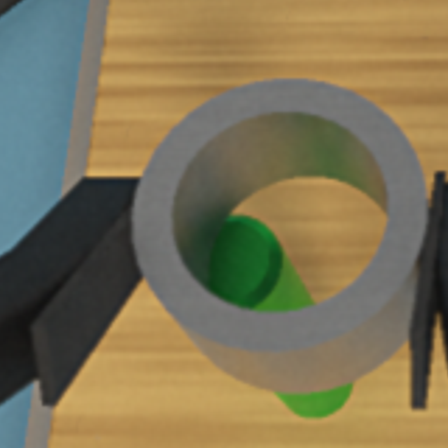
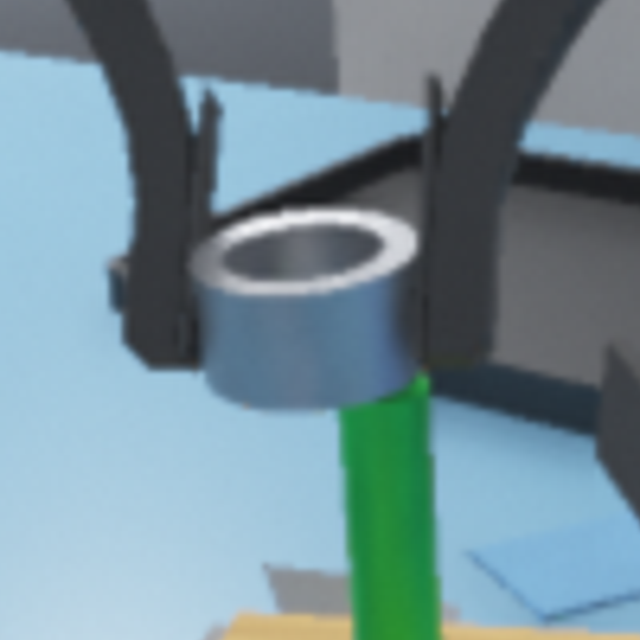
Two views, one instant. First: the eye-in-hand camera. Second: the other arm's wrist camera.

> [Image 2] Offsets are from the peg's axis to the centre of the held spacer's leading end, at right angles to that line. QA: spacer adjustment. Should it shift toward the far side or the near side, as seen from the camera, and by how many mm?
Near side, 2 mm
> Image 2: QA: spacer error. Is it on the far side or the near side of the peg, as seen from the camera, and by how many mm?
Far side, 2 mm
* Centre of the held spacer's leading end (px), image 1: (304, 265)
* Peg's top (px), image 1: (227, 260)
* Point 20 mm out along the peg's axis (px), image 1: (165, 176)
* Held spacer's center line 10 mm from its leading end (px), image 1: (286, 224)
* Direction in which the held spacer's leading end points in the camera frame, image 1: [0.03, 0.39, 0.92]
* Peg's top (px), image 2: (381, 376)
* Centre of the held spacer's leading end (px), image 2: (314, 367)
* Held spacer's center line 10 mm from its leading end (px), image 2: (305, 281)
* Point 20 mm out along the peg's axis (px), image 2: (370, 196)
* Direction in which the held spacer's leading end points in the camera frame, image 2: [0.17, 0.91, 0.38]
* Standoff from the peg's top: 1 mm
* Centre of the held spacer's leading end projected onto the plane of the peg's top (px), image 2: (315, 372)
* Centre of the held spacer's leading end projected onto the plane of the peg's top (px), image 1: (305, 267)
